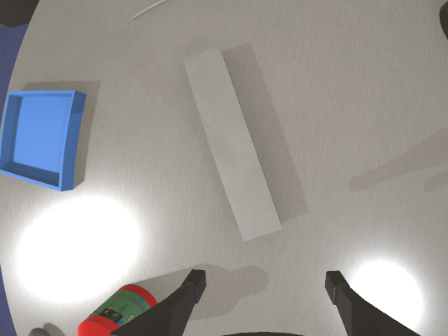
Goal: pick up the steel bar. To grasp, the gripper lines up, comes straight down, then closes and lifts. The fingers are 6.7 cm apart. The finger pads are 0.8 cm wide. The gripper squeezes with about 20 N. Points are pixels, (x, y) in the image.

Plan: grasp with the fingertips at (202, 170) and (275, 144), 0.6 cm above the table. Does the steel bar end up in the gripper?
Yes
